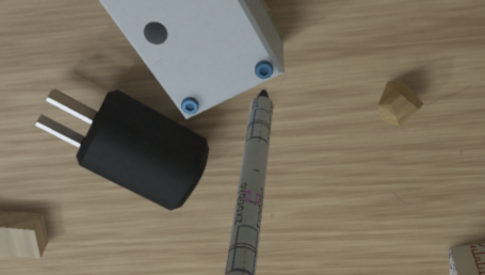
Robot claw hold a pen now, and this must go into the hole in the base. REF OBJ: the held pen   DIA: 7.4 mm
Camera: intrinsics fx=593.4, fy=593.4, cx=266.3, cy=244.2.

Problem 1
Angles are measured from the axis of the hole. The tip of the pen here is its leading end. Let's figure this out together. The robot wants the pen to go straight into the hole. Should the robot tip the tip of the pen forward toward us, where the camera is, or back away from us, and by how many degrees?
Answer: Back away from us, 2 degrees.
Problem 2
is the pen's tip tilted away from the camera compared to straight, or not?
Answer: no
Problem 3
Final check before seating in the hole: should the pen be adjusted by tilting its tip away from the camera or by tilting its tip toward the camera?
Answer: It should be adjusted by tilting its tip 2° away from the camera.
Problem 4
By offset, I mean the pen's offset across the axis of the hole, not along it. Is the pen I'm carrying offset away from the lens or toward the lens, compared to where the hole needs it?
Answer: It's offset away from the lens.
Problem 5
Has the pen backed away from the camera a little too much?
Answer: Yes
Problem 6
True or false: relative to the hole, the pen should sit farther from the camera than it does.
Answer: False
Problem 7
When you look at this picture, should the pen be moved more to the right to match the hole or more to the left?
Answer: left
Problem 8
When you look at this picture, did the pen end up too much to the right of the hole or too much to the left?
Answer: right
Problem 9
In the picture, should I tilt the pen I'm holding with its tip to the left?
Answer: Yes
